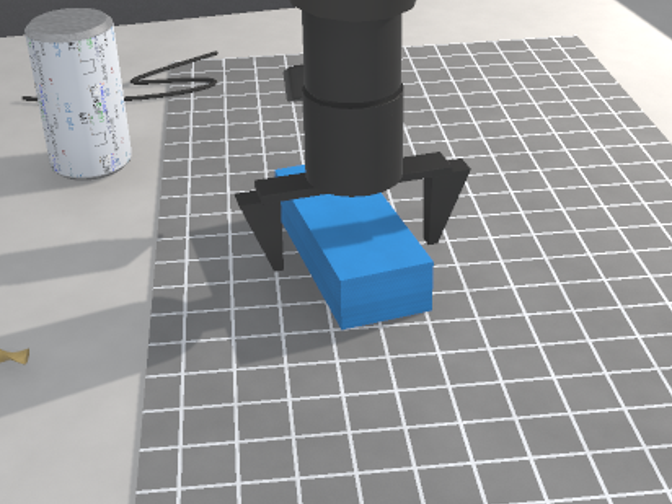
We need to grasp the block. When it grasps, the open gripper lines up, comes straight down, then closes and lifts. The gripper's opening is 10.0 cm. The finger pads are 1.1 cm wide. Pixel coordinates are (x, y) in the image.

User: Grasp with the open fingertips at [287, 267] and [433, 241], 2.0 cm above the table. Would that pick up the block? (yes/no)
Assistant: yes
